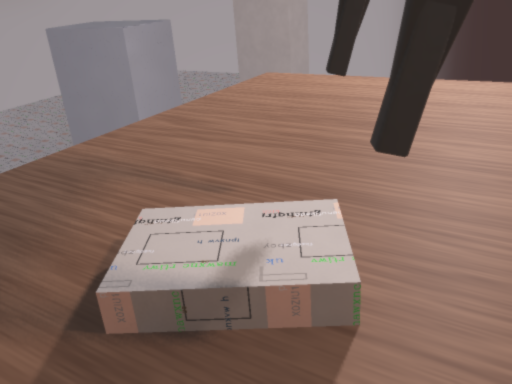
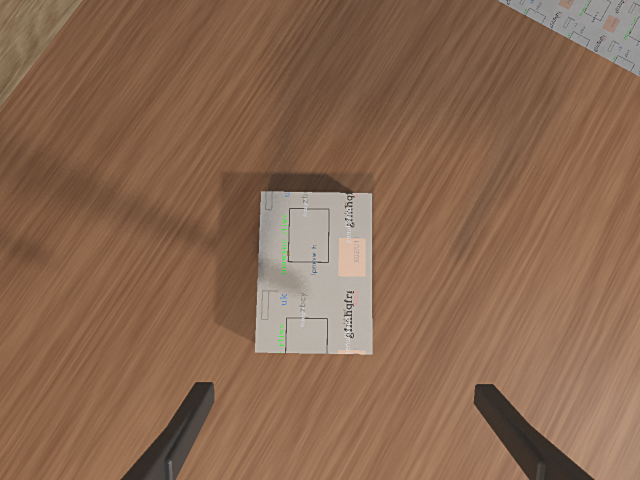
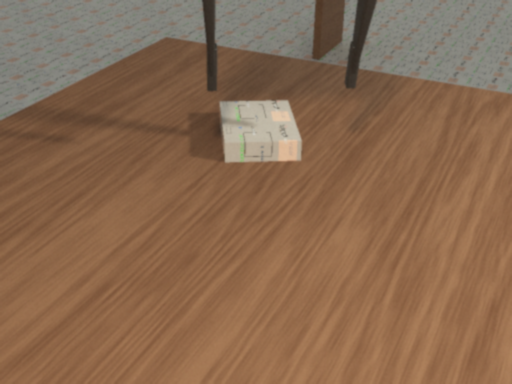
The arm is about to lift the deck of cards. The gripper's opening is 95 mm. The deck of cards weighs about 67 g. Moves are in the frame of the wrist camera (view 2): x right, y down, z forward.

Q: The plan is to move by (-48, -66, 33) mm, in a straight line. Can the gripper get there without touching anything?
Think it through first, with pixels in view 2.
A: Path of the gripper's tip: (344, 393) to (235, 219)
Height above the table: 63 mm to 38 mm
Nothing is in the way.
Answer: Yes
